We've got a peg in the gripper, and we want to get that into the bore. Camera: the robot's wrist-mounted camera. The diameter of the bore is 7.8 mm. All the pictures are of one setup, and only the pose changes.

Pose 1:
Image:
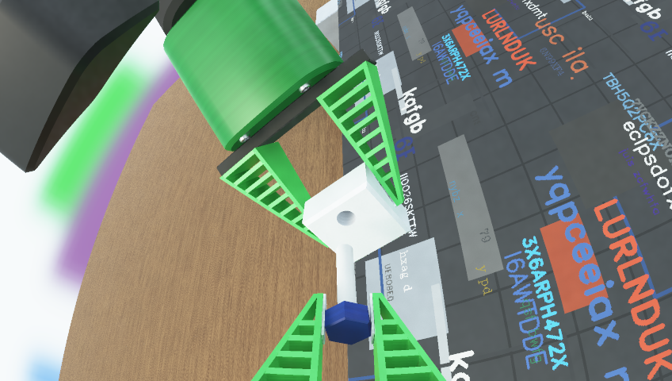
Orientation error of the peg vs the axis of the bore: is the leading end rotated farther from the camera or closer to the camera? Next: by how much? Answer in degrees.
1° farther
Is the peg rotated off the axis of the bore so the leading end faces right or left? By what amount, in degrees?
2° left
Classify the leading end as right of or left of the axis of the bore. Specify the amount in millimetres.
0.7 mm left
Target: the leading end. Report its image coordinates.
x=344, y=250
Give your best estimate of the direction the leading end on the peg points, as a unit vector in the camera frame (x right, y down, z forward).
[-0.01, -0.55, 0.84]

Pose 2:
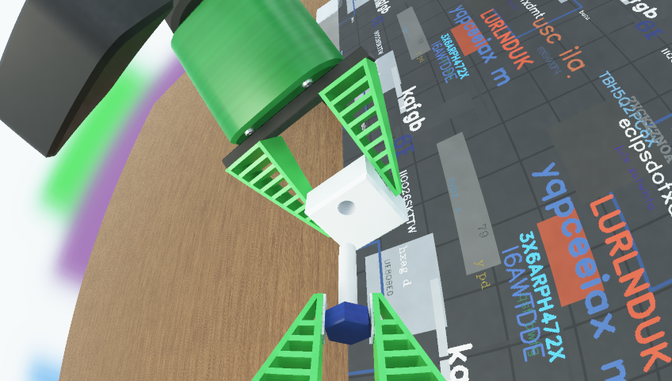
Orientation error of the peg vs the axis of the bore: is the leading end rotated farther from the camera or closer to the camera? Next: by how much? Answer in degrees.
0°
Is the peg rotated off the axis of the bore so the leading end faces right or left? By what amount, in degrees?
0°
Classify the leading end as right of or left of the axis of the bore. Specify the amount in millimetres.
0.0 mm
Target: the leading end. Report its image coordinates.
x=347, y=248
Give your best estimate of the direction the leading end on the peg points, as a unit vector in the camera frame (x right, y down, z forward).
[0.02, -0.57, 0.82]

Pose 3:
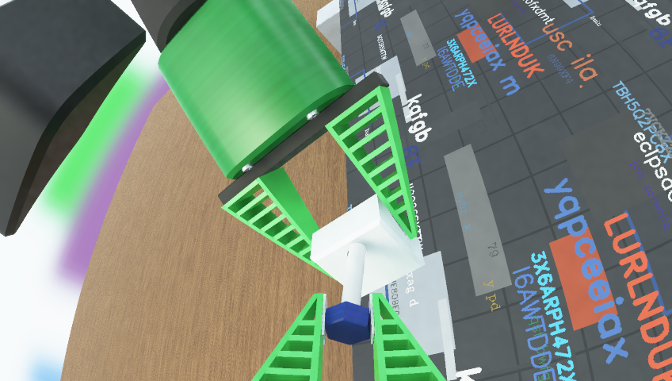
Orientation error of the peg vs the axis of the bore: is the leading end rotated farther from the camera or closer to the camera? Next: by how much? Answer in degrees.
0°
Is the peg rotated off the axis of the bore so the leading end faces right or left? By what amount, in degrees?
6° right
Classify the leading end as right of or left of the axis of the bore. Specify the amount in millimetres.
0.2 mm right
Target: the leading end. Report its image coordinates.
x=357, y=248
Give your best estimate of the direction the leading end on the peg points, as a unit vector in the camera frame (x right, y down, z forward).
[0.13, -0.57, 0.81]

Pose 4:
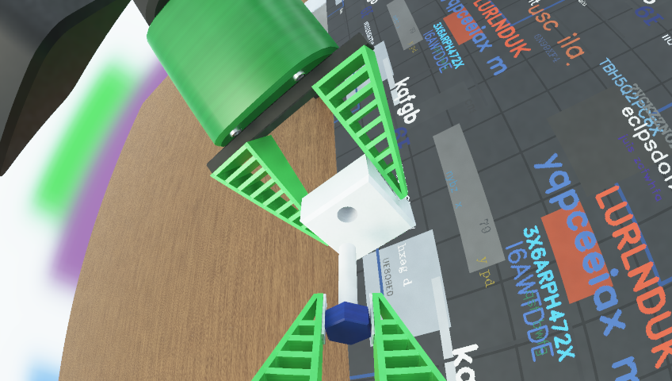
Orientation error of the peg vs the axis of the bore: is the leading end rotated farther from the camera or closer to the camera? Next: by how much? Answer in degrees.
1° farther
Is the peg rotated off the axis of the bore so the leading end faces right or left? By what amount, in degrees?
2° right
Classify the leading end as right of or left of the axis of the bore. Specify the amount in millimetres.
0.8 mm left
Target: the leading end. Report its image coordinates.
x=347, y=248
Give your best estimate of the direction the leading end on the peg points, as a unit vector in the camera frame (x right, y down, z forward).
[0.02, -0.57, 0.82]

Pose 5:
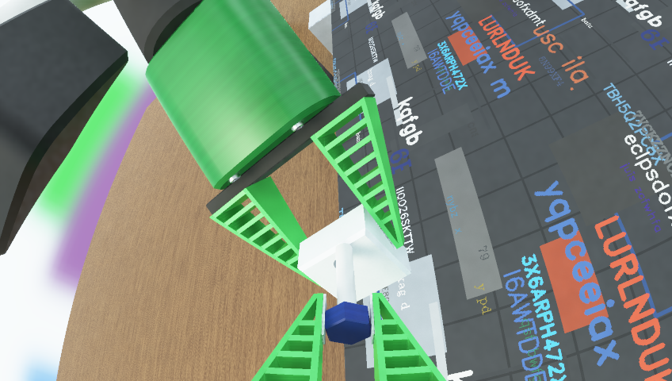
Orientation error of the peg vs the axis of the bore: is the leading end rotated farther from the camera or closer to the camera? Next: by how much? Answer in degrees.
0°
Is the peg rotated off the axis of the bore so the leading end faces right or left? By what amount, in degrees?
1° left
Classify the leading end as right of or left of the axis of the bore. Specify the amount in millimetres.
0.2 mm right
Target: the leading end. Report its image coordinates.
x=343, y=249
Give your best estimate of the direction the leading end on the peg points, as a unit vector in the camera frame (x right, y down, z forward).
[-0.02, -0.56, 0.83]
